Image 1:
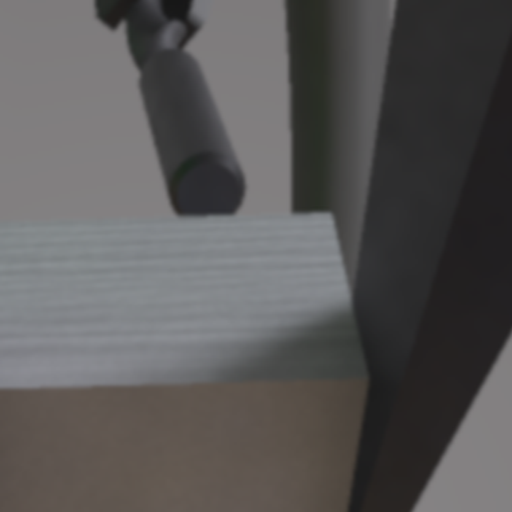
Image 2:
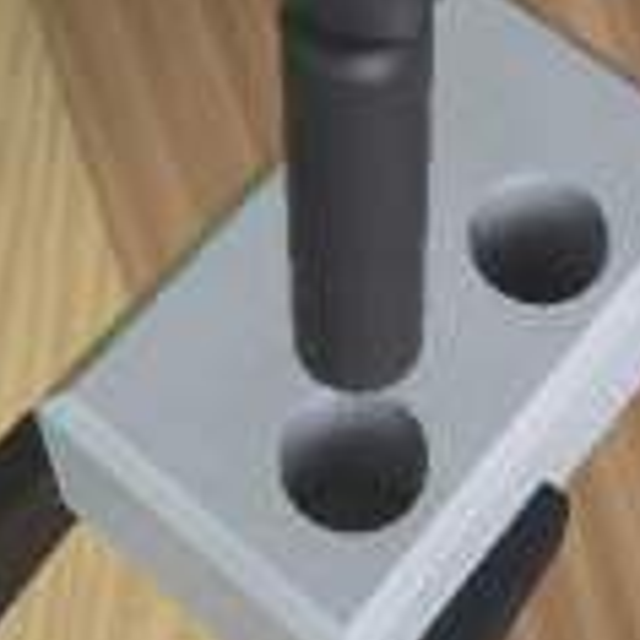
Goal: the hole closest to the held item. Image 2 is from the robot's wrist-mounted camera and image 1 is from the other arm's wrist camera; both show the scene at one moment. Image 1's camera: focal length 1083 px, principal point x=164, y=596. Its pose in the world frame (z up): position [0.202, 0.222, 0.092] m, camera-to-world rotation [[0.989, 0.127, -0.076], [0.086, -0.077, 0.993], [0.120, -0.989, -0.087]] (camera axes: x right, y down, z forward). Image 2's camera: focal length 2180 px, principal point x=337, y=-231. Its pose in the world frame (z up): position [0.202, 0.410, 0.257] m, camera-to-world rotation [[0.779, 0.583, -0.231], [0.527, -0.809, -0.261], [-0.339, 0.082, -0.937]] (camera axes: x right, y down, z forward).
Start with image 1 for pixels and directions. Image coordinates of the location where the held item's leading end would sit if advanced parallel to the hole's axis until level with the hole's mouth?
x=219, y=317
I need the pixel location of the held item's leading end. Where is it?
x=208, y=194
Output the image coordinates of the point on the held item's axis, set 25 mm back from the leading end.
x=180, y=108
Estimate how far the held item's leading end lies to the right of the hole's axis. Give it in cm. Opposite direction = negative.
0.03
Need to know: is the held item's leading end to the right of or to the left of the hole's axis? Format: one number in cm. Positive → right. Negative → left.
0.03
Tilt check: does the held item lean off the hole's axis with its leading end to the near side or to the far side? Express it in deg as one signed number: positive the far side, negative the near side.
-5
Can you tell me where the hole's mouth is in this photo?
x=216, y=317
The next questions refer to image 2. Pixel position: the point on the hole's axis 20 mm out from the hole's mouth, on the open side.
x=354, y=353
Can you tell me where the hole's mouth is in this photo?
x=353, y=457
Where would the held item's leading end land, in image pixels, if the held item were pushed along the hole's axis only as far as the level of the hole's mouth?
x=357, y=460
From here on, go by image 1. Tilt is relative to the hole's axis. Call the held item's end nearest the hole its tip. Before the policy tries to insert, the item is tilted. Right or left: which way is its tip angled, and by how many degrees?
Right, 6 degrees
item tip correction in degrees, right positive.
-6
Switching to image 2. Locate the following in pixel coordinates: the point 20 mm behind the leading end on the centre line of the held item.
x=357, y=166
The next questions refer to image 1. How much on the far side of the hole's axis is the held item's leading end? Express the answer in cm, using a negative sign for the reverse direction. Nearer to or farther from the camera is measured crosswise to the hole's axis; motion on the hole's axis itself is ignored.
0.01
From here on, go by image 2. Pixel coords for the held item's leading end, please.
x=357, y=341
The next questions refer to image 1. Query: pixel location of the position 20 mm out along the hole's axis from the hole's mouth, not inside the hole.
x=206, y=205
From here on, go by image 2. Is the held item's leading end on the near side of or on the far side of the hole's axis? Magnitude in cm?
near side, 0.01 cm
